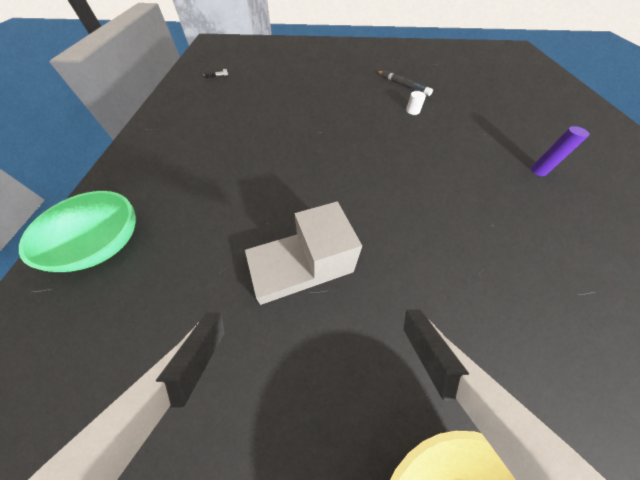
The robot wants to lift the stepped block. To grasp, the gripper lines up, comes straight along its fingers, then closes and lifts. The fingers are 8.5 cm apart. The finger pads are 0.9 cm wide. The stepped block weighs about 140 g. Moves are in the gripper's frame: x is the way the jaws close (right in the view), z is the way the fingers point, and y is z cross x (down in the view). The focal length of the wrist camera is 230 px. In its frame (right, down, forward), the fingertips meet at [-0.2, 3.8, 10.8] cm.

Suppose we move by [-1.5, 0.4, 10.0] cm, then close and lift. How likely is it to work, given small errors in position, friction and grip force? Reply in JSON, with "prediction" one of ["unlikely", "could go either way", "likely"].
{"prediction": "unlikely"}

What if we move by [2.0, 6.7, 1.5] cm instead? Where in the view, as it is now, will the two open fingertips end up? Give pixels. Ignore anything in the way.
[279, 399] and [415, 395]

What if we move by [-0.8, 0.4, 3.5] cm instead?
[232, 292] and [370, 290]

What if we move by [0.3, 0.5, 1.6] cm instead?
[240, 311] and [396, 309]

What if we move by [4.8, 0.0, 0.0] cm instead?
[326, 321] and [503, 318]

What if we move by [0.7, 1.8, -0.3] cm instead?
[241, 359] and [417, 355]

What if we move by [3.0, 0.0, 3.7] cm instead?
[294, 284] and [429, 282]

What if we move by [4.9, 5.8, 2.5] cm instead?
[325, 373] and [454, 370]

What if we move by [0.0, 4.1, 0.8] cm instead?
[237, 377] and [391, 374]
